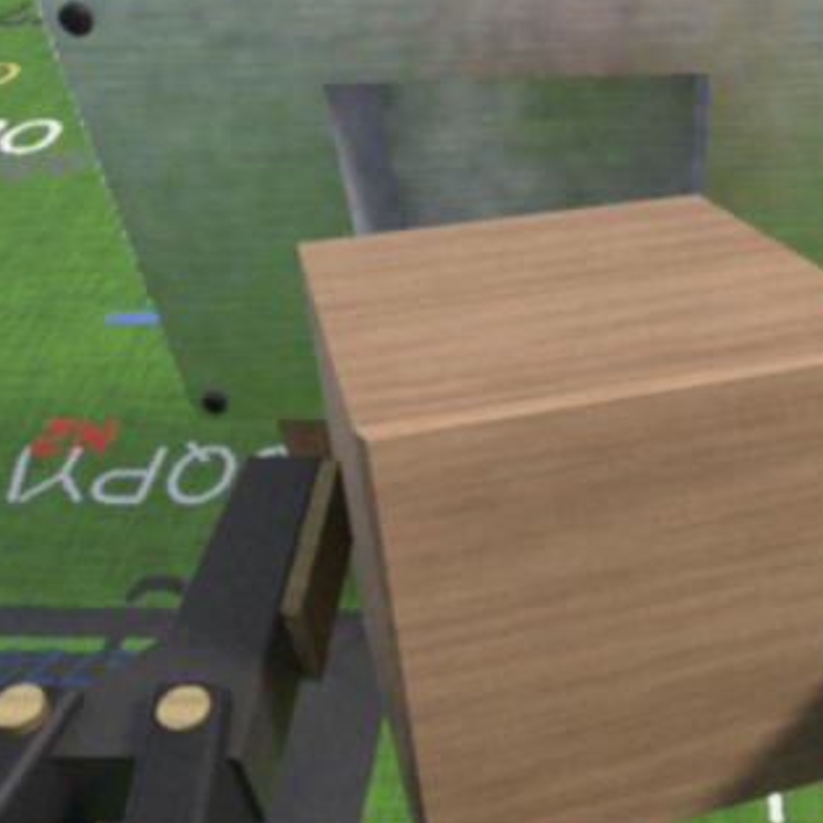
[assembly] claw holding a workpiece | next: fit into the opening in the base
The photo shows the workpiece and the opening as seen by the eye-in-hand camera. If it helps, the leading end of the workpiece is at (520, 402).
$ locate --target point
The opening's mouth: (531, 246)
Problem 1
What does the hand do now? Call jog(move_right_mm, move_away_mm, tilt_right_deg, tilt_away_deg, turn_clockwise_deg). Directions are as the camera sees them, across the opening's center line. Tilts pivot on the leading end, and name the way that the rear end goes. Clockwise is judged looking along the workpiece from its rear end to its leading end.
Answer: jog(-0.8, -3.9, -17, 18, -2)

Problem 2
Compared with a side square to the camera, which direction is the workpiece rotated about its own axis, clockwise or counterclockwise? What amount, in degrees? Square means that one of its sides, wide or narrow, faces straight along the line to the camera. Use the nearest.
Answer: 26° clockwise

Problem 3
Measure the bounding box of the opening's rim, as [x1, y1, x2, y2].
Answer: [323, 72, 709, 384]

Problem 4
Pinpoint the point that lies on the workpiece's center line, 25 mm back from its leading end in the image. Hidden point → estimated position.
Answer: (571, 481)

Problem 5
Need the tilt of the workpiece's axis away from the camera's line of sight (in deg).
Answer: 27

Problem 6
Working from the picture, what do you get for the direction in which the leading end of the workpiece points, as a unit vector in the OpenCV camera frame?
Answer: [-0.32, -0.45, 0.84]

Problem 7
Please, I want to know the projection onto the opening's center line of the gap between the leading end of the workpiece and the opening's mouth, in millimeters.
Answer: 34.4

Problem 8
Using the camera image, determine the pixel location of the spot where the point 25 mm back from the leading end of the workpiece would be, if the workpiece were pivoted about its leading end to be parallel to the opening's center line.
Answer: (507, 531)

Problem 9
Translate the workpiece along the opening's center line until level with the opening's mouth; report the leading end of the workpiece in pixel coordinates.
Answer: (533, 267)

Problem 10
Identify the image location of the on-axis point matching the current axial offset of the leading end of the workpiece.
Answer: (517, 380)
